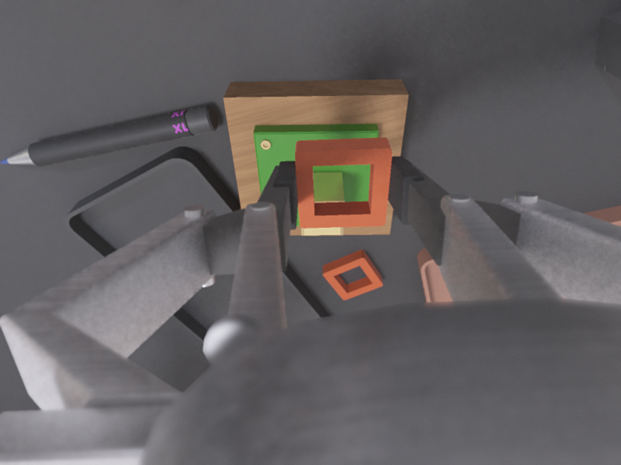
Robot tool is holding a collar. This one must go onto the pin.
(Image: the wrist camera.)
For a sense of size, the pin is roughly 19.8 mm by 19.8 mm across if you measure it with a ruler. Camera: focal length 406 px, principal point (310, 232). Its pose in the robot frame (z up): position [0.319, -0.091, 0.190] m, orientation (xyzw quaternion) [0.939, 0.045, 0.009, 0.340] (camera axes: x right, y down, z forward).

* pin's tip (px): (322, 220)
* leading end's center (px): (341, 178)
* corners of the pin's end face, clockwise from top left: (303, 206), (341, 205), (340, 234), (304, 235)
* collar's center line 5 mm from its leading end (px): (342, 186)
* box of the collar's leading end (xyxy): [295, 136, 388, 215]
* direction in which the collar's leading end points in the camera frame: [0.00, -0.62, 0.78]
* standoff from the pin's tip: 21.1 mm
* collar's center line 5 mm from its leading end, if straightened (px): (342, 186)
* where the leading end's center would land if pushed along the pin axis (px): (339, 150)
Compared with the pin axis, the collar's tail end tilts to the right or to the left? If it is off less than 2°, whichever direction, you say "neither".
neither
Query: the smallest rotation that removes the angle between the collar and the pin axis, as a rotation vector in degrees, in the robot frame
[1, -1, 0]
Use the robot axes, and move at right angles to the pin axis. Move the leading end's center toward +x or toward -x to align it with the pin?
-x
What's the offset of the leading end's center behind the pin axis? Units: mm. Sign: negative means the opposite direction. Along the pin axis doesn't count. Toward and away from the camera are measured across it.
-35.4
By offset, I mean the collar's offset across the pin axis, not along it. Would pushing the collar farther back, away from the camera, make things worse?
No
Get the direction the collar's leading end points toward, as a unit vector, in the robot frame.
[-0.01, -0.02, -1.00]
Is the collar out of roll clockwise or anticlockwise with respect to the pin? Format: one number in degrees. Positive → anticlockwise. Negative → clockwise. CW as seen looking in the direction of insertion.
1
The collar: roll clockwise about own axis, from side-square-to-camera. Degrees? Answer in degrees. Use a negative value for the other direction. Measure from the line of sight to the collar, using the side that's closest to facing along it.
6
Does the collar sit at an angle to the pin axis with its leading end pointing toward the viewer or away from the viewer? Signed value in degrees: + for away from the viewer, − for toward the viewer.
1
